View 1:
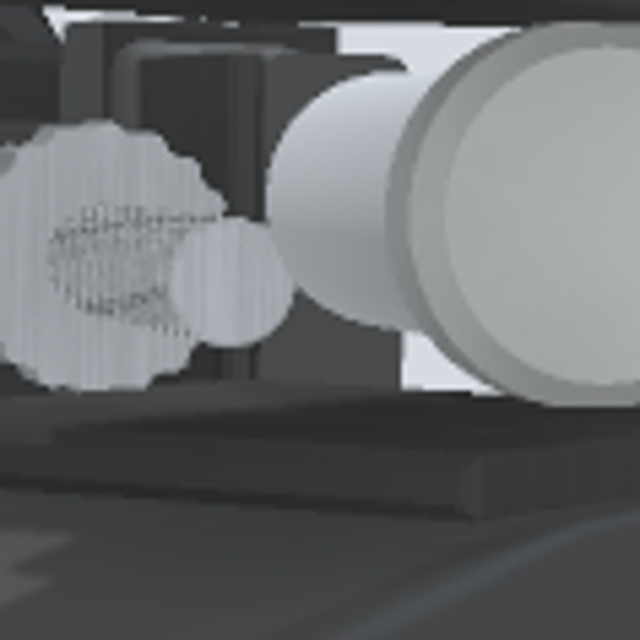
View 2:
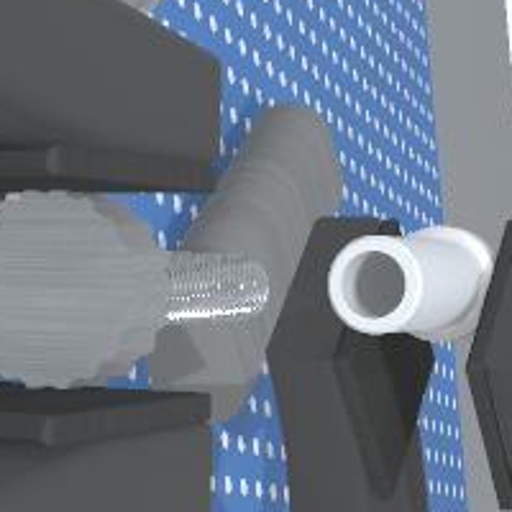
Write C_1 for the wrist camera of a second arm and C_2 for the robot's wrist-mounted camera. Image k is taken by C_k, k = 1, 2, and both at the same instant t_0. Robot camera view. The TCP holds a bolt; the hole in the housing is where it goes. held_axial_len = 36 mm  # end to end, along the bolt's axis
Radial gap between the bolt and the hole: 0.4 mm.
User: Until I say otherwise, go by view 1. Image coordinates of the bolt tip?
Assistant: (233, 283)
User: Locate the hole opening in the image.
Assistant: (386, 199)
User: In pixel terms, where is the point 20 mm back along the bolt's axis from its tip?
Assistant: (142, 266)
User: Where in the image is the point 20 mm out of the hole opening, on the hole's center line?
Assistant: (266, 190)
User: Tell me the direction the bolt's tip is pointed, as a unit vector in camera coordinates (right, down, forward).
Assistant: [0.35, 0.03, -0.93]
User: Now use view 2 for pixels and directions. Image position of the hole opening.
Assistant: (373, 284)
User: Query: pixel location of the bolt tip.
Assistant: (239, 287)
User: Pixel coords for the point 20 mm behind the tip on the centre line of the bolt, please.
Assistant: (143, 288)
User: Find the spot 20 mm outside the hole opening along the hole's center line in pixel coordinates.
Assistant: (303, 285)
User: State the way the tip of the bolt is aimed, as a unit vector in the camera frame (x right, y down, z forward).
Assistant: [0.43, -0.04, 0.90]
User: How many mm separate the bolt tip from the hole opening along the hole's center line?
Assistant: 24.6 mm
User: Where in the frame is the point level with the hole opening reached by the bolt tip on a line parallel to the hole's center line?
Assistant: (332, 286)
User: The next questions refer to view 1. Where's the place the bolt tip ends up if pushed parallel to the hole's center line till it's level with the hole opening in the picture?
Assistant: (377, 308)
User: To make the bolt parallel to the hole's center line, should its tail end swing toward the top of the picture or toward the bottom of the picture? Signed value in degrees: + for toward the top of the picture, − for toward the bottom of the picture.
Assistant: 0
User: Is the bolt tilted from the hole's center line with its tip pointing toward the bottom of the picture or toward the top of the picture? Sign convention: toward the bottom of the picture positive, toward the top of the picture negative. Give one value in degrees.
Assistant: 0
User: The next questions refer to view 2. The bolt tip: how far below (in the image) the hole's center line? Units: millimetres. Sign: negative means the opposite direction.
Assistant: 0.1
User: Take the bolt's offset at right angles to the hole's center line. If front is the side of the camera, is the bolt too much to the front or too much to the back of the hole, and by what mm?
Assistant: Too much to the back, 4.3 mm.
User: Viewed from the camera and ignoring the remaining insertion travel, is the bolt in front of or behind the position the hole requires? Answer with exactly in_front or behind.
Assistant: behind
